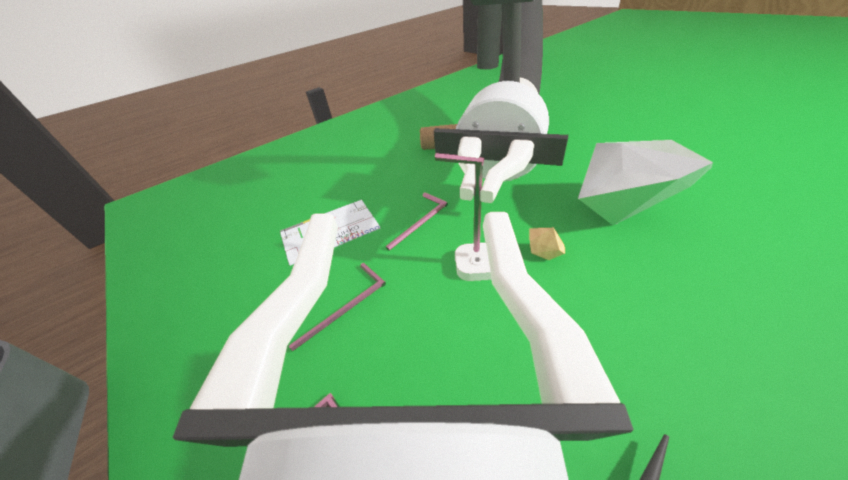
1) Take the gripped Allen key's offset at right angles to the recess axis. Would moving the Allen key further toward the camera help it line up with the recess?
Yes
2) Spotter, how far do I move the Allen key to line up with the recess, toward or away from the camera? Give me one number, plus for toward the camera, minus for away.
+5.3 mm
